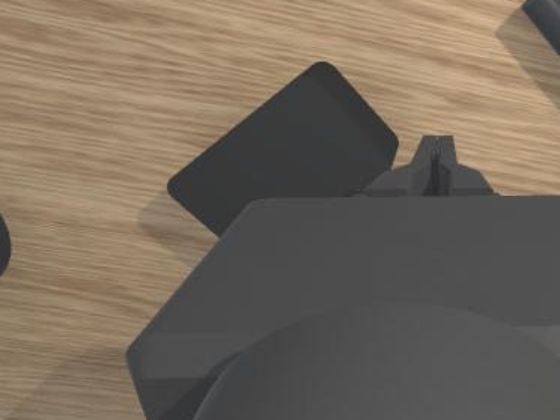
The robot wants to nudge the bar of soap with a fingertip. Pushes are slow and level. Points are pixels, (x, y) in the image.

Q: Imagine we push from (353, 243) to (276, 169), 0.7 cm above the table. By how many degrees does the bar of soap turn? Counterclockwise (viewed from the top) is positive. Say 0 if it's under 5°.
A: -32
